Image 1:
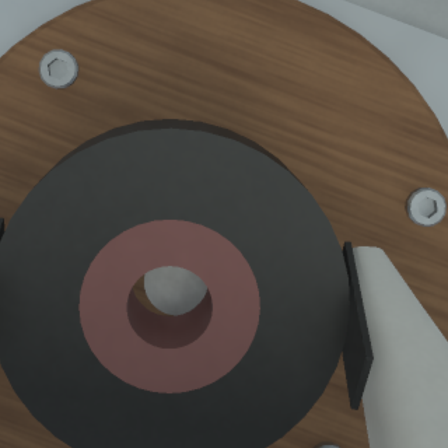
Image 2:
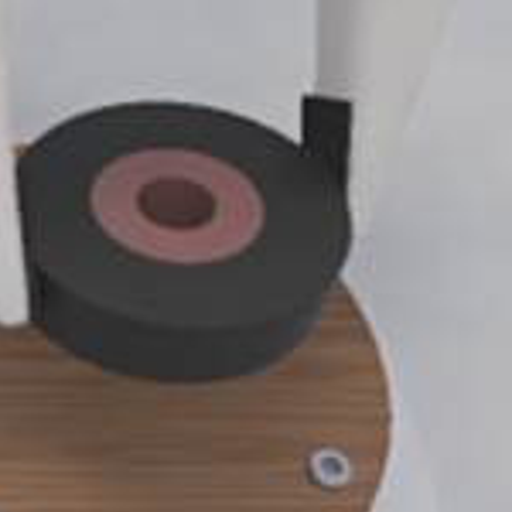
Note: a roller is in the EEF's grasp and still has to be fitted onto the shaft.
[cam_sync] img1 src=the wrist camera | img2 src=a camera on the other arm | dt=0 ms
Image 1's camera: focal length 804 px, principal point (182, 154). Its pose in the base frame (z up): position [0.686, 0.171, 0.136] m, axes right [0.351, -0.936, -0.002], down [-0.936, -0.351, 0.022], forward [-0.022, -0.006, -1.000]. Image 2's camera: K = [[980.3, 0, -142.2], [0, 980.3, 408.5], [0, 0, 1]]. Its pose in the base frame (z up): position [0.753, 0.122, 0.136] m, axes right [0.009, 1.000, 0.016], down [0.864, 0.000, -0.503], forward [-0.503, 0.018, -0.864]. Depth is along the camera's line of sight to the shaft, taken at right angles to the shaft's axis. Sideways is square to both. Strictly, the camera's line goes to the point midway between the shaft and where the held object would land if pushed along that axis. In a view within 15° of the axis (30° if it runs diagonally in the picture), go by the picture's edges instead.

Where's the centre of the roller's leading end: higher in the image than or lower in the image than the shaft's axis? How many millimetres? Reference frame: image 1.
higher, 0.8 mm

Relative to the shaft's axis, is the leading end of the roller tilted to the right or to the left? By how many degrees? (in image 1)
left, 1°

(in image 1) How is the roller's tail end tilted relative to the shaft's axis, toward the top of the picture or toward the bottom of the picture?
down

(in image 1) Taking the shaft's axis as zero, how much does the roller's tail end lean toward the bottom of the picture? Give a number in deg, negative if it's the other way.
7

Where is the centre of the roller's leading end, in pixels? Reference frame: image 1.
(170, 279)

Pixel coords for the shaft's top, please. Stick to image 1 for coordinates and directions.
(178, 281)

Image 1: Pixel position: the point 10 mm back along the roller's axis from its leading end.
(169, 304)

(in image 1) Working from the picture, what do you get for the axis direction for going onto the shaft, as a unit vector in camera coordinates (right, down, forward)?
[0.00, -0.02, 1.00]

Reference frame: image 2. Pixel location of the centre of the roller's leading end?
(158, 265)

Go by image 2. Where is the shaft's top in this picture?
(143, 275)

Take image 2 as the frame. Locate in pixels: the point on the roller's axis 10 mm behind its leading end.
(174, 210)

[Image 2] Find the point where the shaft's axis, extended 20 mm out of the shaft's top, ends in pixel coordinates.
(186, 174)

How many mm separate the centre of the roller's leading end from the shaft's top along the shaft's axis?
2.8 mm

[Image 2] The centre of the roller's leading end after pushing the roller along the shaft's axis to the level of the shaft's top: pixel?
(152, 277)

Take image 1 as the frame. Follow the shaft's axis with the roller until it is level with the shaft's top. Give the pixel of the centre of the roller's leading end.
(170, 275)
